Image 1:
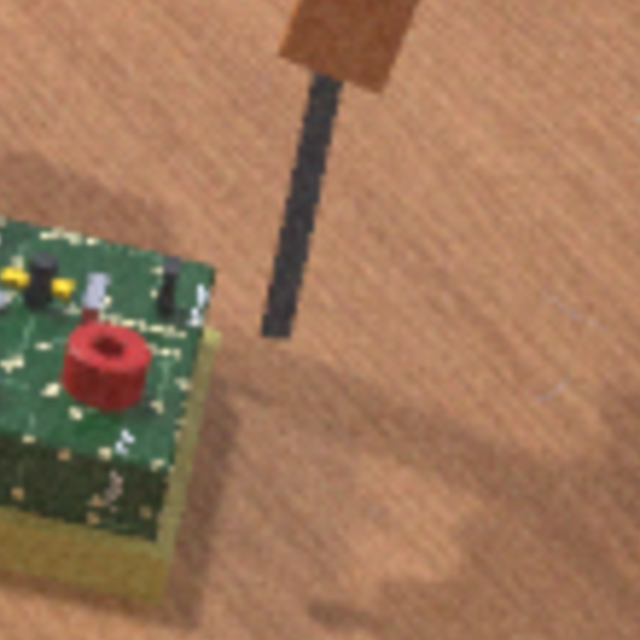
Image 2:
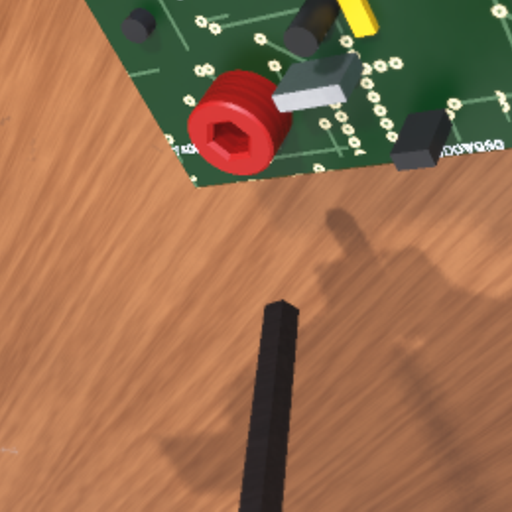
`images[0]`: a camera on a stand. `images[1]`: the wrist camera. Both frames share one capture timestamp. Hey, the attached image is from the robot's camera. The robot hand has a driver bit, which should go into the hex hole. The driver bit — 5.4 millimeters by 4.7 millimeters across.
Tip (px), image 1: (274, 337)
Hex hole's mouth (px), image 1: (110, 345)
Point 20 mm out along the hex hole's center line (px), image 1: (133, 234)
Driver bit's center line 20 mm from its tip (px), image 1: (301, 207)
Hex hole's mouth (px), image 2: (228, 141)
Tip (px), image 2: (281, 313)
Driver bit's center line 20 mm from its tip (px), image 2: (269, 426)
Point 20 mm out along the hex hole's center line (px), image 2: (161, 245)
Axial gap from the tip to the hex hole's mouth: 8.0 mm
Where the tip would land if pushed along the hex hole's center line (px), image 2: (301, 271)
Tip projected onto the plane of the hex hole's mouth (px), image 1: (264, 380)
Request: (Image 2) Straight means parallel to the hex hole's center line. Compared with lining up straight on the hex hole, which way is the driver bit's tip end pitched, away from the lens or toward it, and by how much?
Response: Away from the lens, 16°
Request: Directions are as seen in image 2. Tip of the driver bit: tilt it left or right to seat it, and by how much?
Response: Right by 12°
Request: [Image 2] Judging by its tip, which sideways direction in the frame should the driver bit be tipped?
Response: Right
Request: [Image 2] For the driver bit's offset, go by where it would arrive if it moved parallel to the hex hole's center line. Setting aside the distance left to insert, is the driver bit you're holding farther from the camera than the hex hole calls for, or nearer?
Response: Farther
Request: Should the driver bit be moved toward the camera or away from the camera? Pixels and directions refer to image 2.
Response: toward the camera
